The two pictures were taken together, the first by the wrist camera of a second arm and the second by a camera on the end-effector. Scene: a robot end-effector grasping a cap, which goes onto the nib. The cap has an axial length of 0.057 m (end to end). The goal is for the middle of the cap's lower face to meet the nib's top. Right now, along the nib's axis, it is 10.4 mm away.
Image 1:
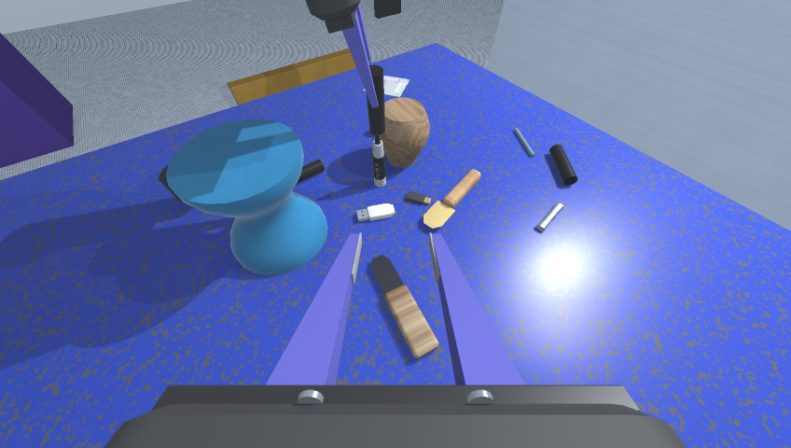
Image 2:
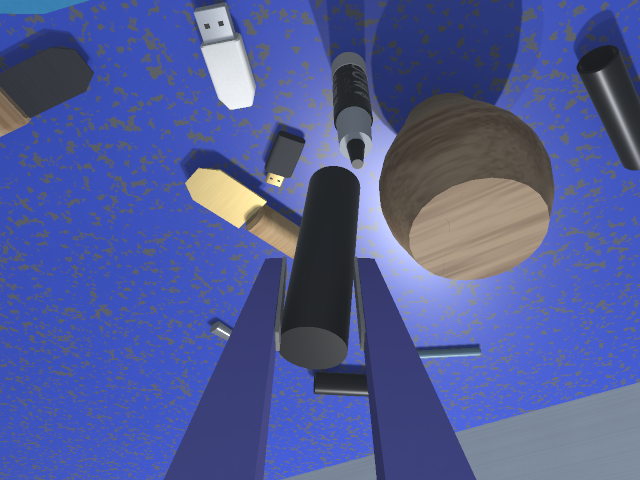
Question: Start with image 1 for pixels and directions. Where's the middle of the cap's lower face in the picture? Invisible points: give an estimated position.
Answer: (377, 129)

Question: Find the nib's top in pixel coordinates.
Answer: (377, 134)

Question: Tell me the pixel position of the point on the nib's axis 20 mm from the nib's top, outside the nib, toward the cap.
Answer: (376, 116)

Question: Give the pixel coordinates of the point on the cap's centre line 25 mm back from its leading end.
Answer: (376, 106)

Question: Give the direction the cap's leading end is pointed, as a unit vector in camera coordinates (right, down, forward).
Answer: [0.00, 0.51, 0.86]

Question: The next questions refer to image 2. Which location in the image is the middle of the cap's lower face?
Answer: (334, 186)

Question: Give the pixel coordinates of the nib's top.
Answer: (357, 164)

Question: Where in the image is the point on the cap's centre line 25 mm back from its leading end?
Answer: (326, 245)

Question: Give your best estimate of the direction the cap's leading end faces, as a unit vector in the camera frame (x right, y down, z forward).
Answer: [0.10, -0.67, 0.73]

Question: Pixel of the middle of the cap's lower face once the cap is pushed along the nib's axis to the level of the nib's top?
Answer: (333, 166)

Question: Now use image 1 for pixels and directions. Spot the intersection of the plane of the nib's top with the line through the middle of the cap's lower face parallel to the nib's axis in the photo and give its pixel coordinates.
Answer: (378, 138)

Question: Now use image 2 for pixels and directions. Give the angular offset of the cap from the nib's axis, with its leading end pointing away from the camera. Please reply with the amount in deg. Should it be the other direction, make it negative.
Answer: 1

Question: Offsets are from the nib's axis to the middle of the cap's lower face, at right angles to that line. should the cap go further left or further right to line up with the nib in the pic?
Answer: further right

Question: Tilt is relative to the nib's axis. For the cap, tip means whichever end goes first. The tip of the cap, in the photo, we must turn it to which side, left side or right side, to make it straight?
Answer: left

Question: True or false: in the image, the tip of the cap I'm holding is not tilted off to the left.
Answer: True
